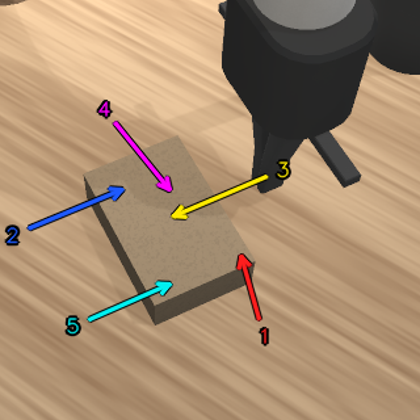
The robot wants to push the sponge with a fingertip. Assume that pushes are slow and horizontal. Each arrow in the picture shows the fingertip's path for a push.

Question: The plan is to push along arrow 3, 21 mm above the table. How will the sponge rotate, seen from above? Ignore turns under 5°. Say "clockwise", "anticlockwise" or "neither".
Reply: neither
